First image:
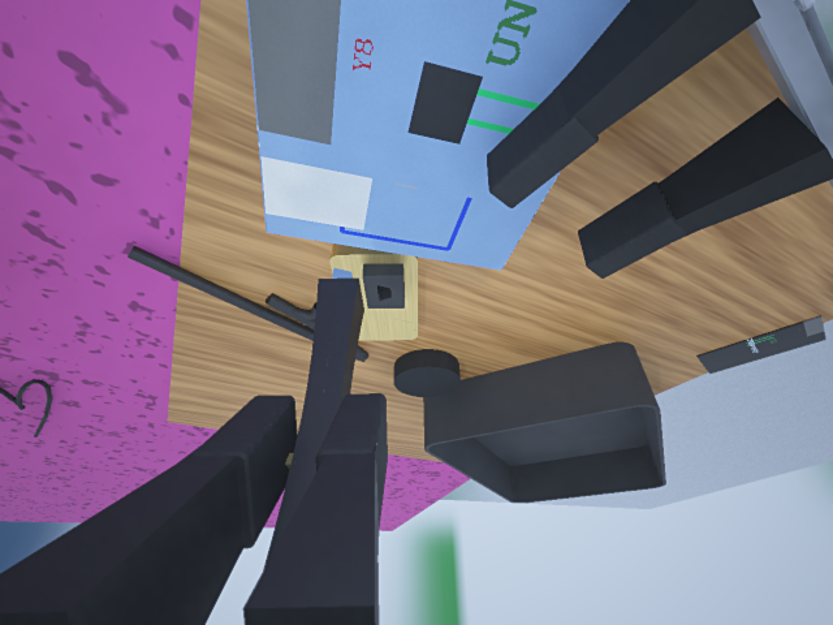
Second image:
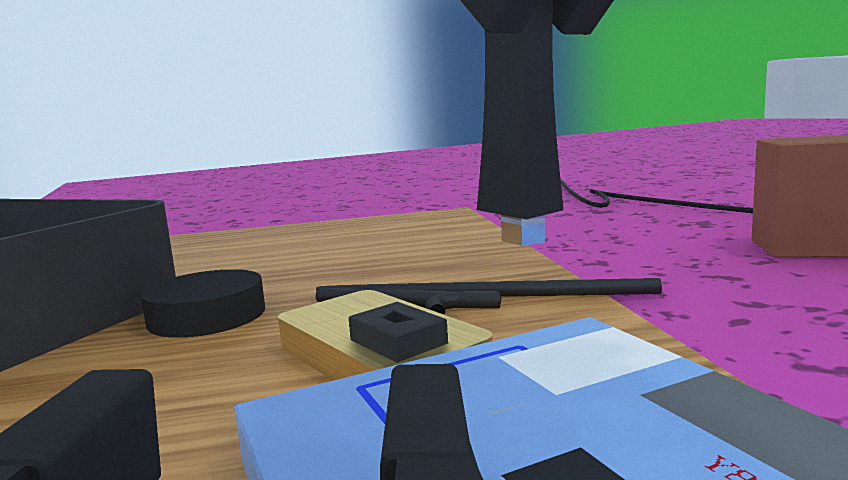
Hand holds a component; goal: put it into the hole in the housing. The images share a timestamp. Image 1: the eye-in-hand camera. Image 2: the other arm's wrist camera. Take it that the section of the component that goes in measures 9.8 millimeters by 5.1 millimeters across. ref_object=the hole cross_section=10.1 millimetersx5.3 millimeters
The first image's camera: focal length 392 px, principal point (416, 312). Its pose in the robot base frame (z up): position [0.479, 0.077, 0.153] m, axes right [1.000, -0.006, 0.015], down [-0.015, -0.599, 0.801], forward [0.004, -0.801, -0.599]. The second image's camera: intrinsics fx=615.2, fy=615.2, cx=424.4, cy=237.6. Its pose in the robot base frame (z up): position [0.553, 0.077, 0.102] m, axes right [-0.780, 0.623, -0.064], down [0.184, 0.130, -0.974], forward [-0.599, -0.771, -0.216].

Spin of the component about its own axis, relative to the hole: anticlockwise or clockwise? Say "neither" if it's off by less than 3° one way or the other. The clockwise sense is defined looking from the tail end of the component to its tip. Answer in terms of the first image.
neither

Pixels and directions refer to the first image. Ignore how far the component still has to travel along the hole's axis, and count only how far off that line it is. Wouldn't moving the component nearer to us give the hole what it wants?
No

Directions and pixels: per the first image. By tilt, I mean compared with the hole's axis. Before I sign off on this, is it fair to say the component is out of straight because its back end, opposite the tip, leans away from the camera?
No

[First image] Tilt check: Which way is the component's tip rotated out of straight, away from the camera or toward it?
The tip is rotated 2° away from the camera.

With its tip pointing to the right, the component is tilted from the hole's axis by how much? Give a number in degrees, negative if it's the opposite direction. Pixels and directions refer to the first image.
0

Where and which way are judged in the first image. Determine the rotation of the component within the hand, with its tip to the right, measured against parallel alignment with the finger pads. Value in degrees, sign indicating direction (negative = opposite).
0
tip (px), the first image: (344, 278)
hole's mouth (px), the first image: (384, 293)
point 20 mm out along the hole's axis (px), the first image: (382, 333)
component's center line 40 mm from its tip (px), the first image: (328, 397)
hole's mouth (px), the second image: (396, 316)
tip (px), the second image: (519, 241)
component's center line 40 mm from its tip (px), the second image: (518, 48)
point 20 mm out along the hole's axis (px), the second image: (390, 242)
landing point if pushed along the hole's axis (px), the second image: (522, 343)
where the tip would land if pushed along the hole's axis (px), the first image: (351, 227)

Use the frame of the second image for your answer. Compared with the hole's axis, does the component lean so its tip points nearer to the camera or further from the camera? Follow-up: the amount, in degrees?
further, 2°

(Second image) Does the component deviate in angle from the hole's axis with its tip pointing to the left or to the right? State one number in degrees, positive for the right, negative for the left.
-1
